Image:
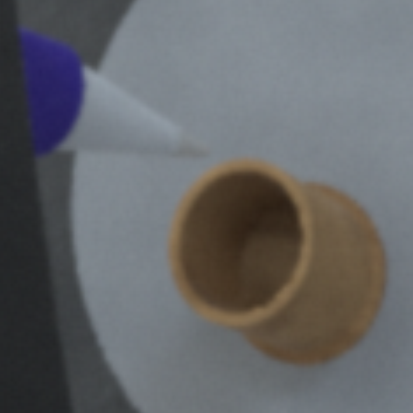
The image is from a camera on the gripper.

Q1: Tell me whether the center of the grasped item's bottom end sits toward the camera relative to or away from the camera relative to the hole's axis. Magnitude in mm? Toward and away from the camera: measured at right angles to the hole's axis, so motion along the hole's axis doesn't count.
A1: 0.6 mm toward
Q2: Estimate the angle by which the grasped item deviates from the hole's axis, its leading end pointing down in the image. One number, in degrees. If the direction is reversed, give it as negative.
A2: -7
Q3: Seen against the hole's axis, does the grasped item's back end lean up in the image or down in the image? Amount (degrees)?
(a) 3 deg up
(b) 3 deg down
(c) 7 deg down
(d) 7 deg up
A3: c
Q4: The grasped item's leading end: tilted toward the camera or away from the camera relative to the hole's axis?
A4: Toward
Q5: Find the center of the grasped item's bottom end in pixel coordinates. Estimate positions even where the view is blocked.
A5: [206, 153]
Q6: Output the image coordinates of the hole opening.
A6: [237, 239]
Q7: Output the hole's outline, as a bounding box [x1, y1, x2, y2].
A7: [178, 169, 300, 312]
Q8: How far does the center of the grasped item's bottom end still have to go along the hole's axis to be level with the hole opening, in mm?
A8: 18.3 mm
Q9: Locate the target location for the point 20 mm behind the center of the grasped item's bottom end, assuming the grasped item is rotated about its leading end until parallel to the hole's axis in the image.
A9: [131, 110]
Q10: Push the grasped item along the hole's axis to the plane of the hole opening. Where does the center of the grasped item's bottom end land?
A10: [265, 186]
